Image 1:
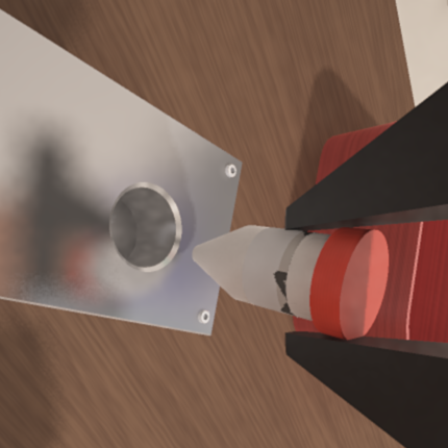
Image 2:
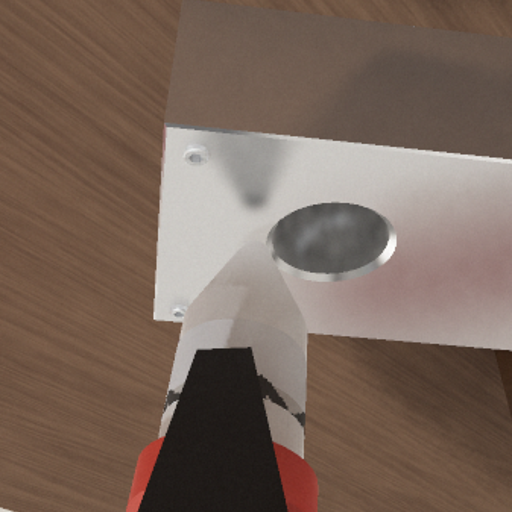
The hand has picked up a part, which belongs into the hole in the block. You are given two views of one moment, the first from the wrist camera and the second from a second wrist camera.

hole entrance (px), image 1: (148, 227)
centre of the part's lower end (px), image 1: (197, 253)
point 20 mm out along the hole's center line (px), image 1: (198, 223)
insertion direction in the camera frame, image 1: [-0.67, -0.05, 0.75]
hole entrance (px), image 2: (330, 244)
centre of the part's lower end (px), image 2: (254, 250)
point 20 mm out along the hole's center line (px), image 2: (338, 339)
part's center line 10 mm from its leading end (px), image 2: (249, 292)
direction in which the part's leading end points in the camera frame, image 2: [0.11, -0.64, 0.76]
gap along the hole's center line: 6 mm
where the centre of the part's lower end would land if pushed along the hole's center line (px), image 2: (254, 225)
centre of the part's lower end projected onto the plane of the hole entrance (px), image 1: (185, 253)
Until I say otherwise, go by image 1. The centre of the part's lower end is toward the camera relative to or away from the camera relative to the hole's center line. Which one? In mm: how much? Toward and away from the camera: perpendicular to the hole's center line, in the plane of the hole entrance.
away, 13 mm
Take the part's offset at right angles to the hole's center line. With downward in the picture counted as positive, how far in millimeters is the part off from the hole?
+8 mm
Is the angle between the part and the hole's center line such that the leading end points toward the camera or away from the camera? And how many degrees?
toward, 3 degrees
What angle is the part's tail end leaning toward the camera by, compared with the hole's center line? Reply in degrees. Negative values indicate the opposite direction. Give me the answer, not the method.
-3
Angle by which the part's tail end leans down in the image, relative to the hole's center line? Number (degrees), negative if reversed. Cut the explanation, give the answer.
+9
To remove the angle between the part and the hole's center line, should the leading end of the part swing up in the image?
no
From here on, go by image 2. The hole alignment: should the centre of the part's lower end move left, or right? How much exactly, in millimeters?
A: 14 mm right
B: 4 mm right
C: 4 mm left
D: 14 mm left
A
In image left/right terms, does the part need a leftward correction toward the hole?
No
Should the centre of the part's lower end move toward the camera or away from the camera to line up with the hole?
away
